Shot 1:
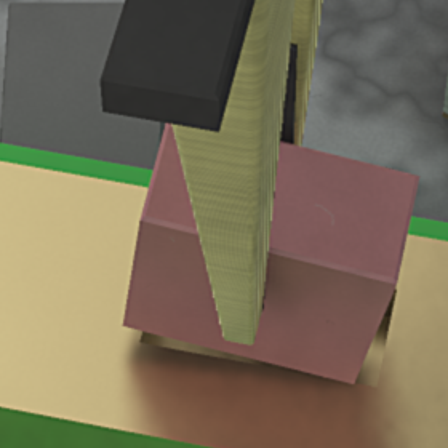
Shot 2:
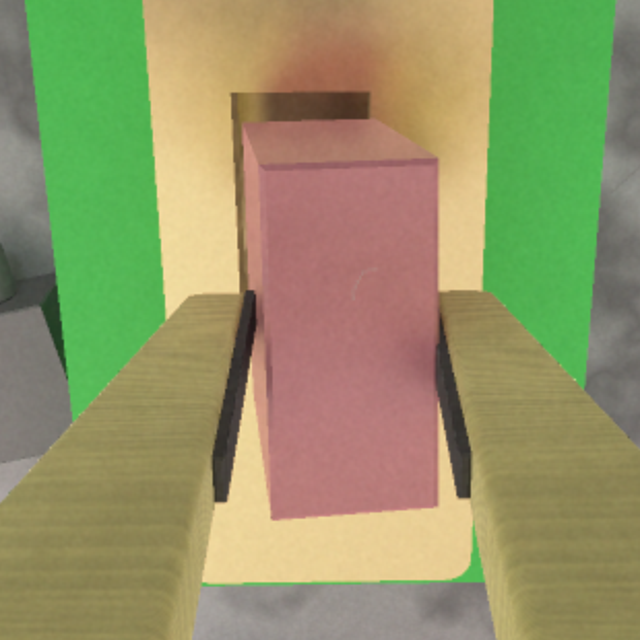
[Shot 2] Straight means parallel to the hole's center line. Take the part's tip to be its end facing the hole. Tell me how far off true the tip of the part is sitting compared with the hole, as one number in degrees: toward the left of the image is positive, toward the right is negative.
6°
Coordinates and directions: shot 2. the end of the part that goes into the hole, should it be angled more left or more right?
right
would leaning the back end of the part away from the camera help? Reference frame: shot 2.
yes
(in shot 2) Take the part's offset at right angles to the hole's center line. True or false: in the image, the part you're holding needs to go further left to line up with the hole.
True
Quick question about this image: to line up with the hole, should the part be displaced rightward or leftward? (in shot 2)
It should be displaced leftward.
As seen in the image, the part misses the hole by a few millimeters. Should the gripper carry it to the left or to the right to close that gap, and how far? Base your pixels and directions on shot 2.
To the left, 1 mm
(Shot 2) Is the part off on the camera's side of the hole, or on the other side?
the other side
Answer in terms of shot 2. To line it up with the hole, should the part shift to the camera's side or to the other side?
the camera's side
